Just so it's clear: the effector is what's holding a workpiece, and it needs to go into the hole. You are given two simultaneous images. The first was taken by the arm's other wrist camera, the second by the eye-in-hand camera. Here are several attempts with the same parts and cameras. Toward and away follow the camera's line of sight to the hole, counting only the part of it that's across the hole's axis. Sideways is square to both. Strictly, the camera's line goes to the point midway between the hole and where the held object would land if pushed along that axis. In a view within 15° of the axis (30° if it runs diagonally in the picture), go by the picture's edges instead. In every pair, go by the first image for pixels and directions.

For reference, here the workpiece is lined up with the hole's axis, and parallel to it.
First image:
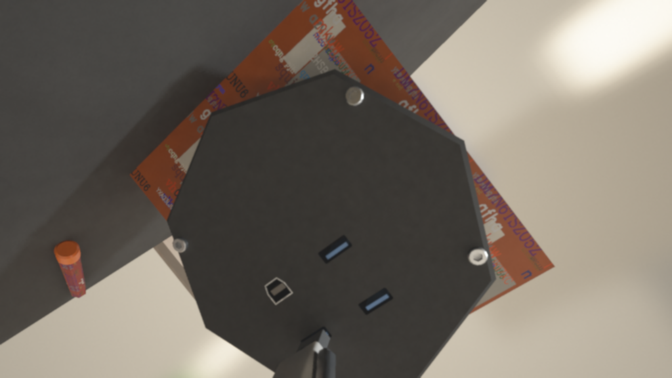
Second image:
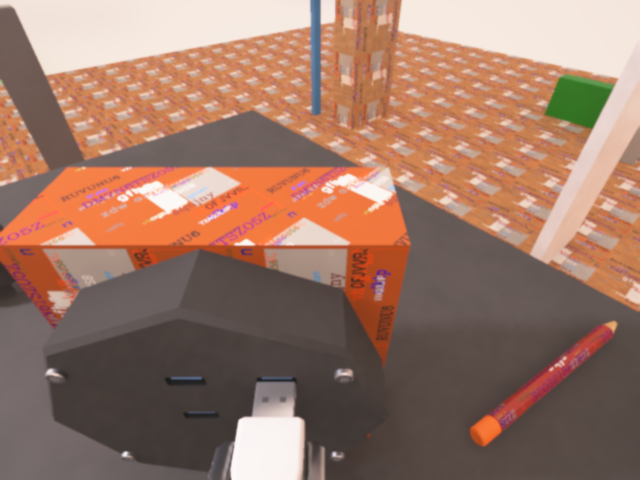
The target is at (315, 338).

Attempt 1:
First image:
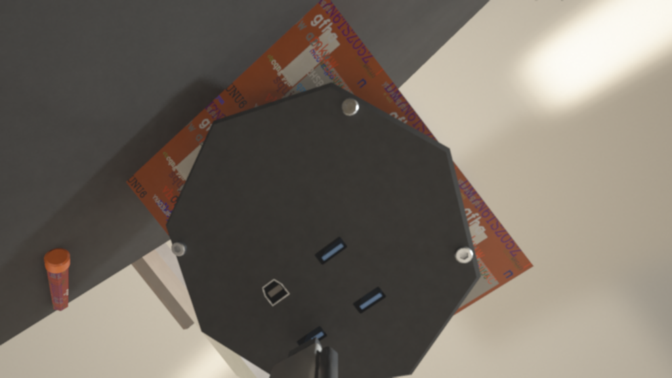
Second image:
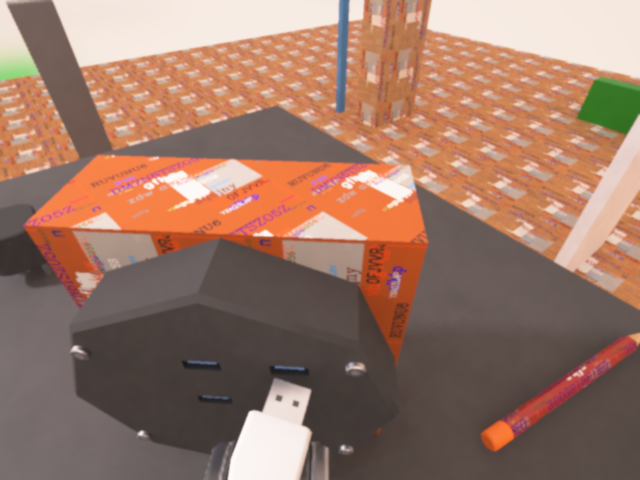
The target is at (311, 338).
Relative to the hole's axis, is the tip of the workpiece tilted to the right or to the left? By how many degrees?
Left, 5°

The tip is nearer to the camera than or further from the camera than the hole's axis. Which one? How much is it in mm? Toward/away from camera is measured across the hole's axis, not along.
Further, 1.4 mm

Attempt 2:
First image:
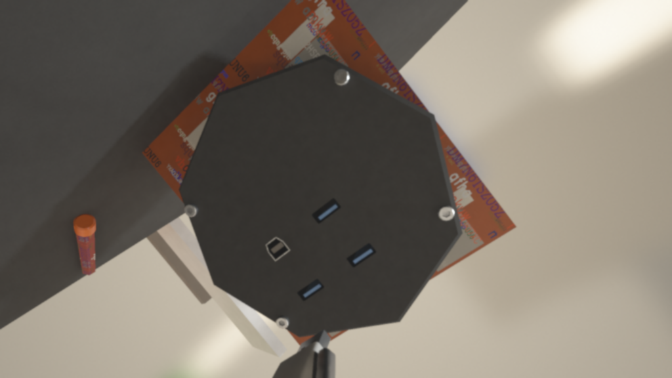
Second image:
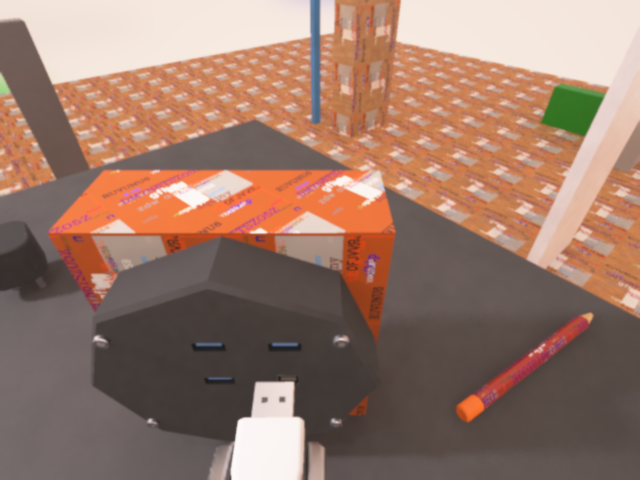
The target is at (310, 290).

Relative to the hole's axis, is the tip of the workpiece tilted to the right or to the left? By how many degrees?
Right, 2°

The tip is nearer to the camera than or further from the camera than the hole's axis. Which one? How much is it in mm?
Further, 5.0 mm

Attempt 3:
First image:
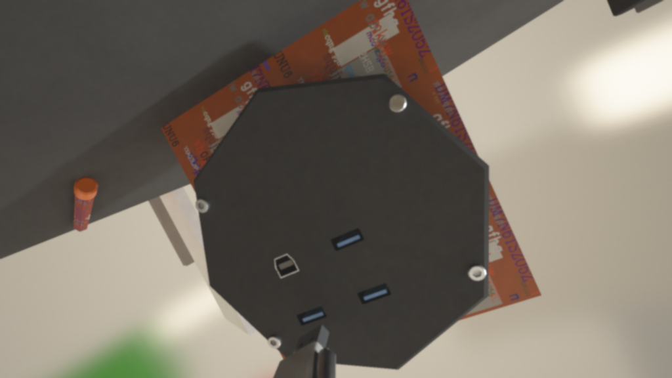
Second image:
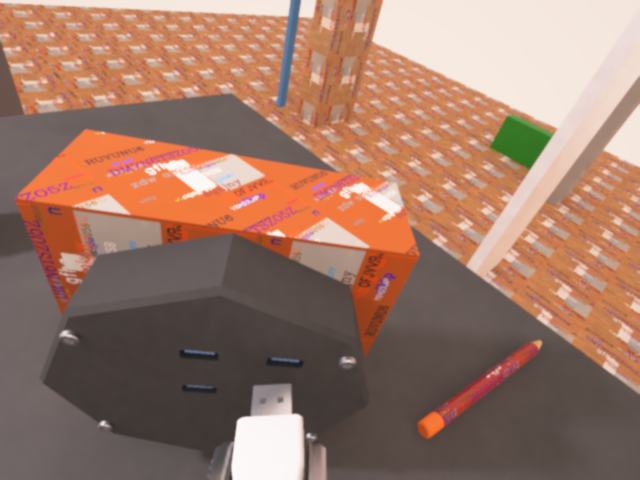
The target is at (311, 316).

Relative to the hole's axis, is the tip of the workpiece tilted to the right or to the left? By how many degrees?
Left, 6°
